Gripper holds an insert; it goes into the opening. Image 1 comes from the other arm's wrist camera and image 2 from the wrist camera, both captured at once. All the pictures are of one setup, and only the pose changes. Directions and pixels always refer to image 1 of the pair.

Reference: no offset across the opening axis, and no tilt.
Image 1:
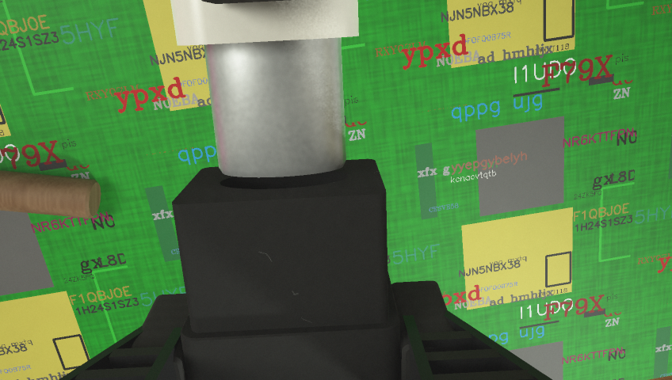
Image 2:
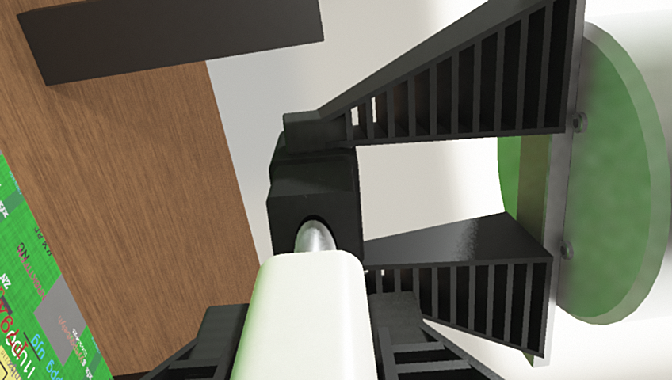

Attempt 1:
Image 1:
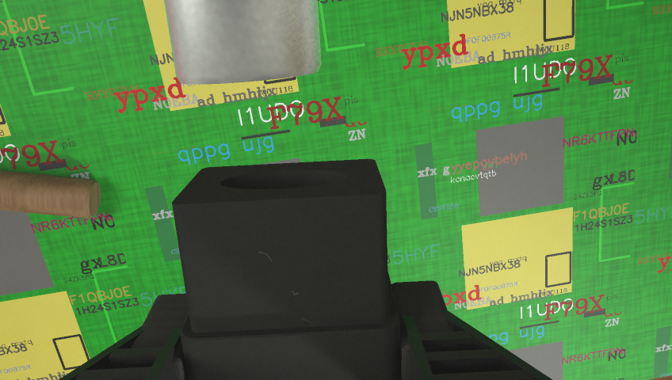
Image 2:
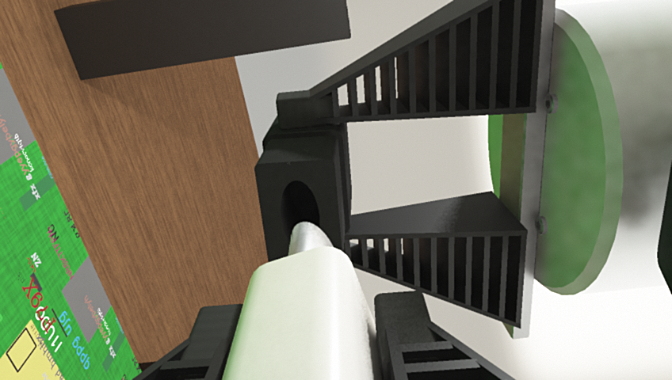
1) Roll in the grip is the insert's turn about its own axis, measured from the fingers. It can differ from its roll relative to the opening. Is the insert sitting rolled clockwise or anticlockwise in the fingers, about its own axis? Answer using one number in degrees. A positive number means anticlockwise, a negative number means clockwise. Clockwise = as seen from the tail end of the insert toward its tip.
15
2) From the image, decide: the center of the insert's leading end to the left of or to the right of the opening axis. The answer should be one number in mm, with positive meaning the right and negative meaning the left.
-3
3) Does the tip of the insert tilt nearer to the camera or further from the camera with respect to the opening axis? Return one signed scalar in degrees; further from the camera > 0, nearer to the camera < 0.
3
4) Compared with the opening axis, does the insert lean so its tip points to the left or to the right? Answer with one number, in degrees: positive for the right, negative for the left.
0
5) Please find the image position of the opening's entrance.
(284, 178)
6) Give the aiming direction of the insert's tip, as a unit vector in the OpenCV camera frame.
[0.05, 0.93, 0.35]

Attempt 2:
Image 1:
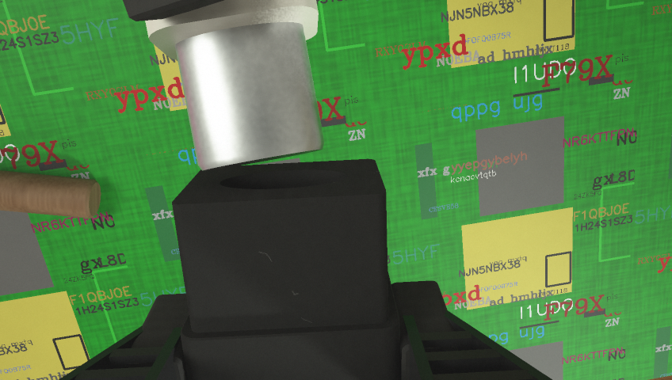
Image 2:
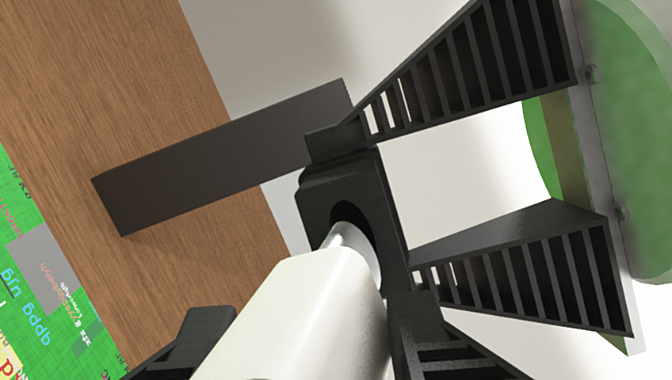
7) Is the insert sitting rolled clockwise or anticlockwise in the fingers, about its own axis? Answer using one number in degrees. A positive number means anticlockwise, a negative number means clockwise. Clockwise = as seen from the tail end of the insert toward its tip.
18
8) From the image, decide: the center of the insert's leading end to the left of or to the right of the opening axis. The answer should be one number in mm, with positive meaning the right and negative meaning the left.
-3
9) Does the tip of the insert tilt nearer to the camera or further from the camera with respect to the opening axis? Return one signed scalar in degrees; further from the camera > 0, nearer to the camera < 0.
-16
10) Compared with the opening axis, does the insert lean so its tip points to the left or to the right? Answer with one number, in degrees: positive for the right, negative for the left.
5
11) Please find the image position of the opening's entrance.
(284, 178)
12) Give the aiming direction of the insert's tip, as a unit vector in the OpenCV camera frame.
[0.18, 0.98, 0.03]

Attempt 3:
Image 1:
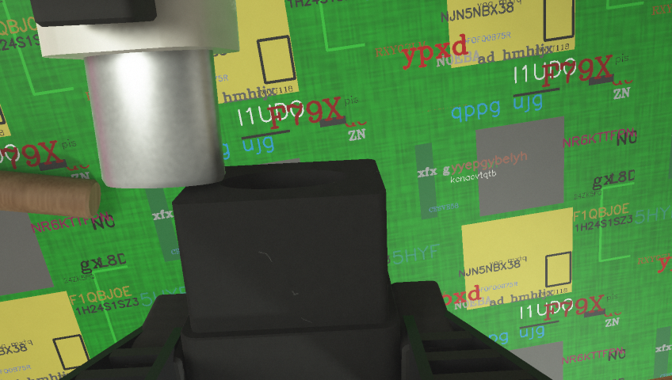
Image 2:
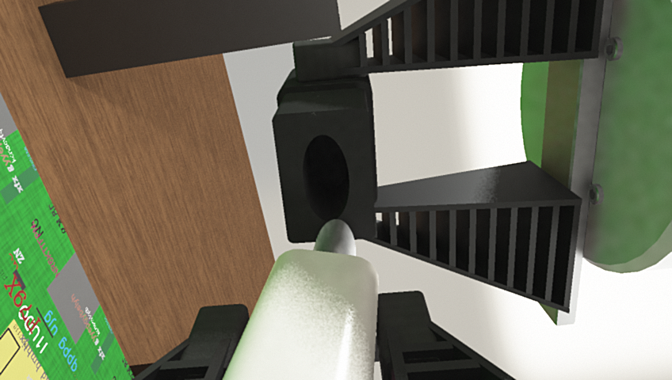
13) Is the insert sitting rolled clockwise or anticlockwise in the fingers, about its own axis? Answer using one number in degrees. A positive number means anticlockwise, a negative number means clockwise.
-9
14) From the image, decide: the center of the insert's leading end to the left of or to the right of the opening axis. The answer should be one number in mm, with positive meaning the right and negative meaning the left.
-16
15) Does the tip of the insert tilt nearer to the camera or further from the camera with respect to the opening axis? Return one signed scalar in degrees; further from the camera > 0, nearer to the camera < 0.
-5
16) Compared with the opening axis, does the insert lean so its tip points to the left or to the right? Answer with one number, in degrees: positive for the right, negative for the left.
-1
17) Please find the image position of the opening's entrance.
(284, 178)
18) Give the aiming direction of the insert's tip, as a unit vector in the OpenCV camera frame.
[0.05, 0.98, 0.21]
